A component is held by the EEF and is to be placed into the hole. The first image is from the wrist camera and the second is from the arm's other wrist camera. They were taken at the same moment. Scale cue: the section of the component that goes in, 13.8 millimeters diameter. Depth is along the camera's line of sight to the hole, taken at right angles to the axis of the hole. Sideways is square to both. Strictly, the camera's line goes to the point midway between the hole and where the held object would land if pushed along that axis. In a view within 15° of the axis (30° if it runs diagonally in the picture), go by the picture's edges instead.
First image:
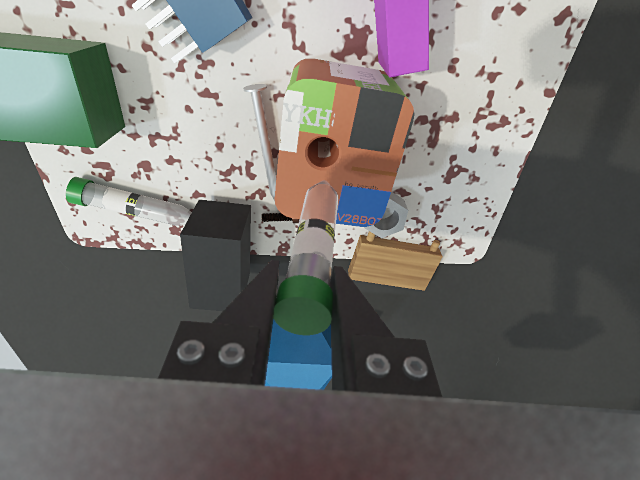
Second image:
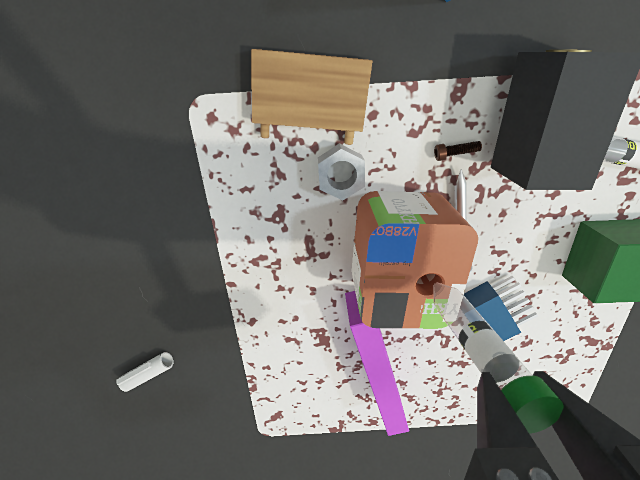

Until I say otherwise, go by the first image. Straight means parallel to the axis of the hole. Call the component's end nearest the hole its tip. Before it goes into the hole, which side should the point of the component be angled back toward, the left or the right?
It should be angled back toward the left.

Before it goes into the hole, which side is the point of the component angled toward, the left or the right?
It's angled toward the right.

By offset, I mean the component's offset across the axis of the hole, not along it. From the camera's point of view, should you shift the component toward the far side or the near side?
The near side

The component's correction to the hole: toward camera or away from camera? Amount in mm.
Toward camera, 9 mm.

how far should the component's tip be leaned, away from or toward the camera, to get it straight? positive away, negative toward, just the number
+1.8°
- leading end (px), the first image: (324, 183)
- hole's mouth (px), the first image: (323, 153)
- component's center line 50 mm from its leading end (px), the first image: (311, 257)
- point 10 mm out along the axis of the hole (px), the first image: (323, 162)
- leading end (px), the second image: (436, 285)
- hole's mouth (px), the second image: (429, 285)
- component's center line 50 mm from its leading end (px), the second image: (492, 357)
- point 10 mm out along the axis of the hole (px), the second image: (435, 297)
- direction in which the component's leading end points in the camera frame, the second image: [-0.12, -0.42, 0.90]
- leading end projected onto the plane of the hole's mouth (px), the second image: (429, 272)
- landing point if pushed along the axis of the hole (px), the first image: (323, 171)

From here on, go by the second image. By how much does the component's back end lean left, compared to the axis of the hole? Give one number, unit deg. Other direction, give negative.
-6.0
